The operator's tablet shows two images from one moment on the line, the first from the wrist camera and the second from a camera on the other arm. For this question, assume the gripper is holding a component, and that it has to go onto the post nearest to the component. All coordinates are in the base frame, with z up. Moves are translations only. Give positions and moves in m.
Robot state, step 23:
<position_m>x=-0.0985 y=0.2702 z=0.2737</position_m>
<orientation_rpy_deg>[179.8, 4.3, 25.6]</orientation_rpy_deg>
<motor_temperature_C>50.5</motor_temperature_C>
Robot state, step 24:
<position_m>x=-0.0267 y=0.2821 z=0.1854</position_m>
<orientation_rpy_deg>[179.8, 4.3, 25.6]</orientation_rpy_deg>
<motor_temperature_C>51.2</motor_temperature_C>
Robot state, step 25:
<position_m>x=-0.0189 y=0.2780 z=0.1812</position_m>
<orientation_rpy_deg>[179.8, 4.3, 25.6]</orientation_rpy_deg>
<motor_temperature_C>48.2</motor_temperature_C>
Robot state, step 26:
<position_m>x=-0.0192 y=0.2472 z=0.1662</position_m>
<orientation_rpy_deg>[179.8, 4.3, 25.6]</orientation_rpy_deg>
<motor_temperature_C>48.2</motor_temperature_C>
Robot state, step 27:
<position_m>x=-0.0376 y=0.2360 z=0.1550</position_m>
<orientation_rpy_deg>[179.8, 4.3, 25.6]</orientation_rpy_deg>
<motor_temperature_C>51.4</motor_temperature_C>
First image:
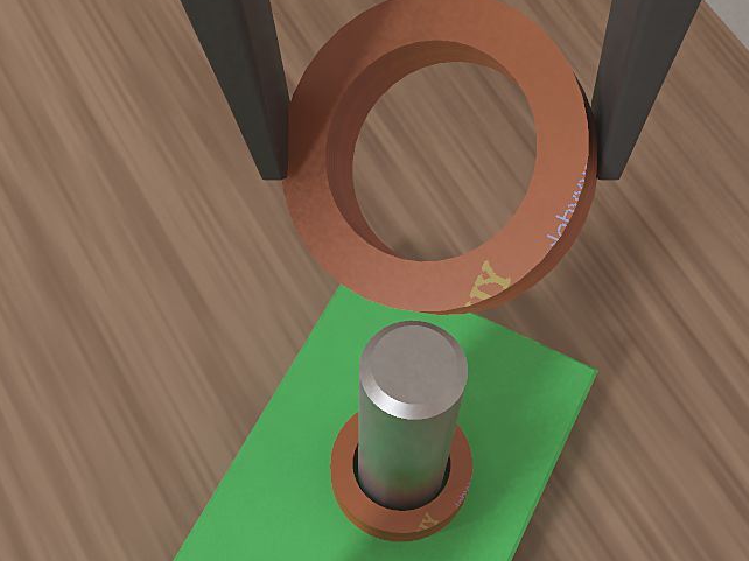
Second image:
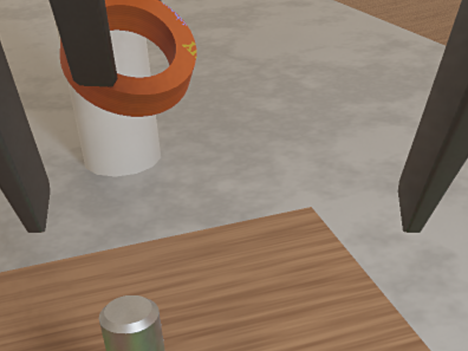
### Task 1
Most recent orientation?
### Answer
[179.8, 4.3, 25.6]
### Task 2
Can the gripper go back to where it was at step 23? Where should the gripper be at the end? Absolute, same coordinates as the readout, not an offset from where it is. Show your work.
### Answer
Now at x=-0.0376 y=0.2360 z=0.1550
Move by x=-0.0609 y=0.0342 z=0.1187
x: -0.0376 - 0.0609 = -0.0985
y: 0.2360 + 0.0342 = 0.2702
z: 0.1550 + 0.1187 = 0.2737
Answer: x=-0.0985 y=0.2702 z=0.2737
